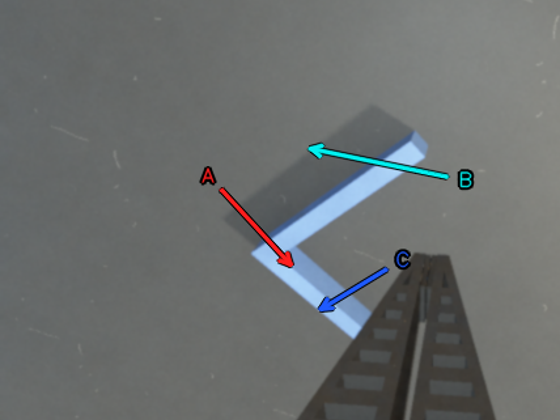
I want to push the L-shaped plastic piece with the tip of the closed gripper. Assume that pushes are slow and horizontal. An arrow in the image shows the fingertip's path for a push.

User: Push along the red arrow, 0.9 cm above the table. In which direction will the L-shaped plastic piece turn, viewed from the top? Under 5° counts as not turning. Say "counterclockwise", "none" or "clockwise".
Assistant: counterclockwise
